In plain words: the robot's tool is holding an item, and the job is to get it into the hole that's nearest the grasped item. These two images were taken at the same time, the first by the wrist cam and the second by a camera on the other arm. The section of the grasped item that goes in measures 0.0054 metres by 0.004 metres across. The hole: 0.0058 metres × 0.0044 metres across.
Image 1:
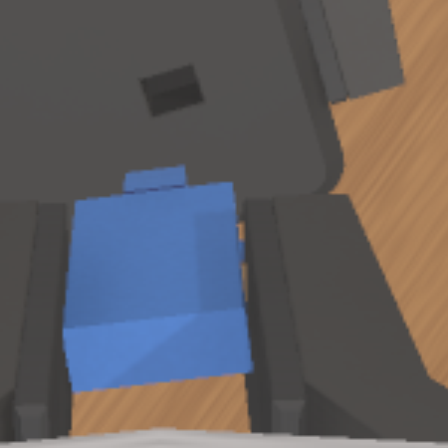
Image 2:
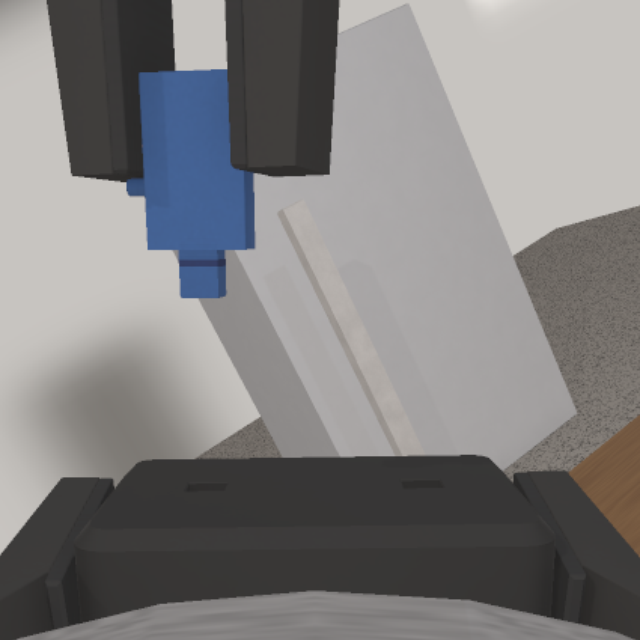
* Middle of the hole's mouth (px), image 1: (171, 91)
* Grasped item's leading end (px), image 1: (157, 188)
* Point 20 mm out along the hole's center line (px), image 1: (175, 168)
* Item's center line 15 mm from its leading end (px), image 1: (157, 265)
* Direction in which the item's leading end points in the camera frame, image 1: [0.01, -0.42, 0.91]
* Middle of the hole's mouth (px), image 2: (206, 486)
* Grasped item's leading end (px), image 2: (203, 297)
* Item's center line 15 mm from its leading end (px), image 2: (199, 183)
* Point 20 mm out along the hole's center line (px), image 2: (199, 353)
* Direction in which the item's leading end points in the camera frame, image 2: [0.00, 0.97, 0.25]
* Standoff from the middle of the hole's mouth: 28.1 mm
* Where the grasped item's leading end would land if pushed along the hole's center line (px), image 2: (212, 490)
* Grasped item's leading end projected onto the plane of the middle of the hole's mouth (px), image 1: (154, 76)
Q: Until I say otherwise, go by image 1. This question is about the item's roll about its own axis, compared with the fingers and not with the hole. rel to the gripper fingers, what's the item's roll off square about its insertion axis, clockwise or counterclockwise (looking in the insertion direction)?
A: counterclockwise
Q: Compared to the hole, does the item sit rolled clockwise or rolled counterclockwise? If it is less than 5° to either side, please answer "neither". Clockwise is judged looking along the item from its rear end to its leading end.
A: Clockwise
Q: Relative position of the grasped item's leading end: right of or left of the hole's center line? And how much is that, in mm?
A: 1.8 mm left
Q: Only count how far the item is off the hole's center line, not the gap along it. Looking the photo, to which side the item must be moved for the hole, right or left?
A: Right
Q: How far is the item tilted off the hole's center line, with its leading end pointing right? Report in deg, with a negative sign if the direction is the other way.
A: 1
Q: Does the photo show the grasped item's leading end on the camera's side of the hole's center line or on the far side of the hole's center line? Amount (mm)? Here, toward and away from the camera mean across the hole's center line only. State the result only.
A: 1.8 mm to the camera's side
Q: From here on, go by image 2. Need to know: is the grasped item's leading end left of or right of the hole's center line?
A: Right
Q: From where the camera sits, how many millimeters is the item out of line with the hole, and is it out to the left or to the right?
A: 0.9 mm, to the right
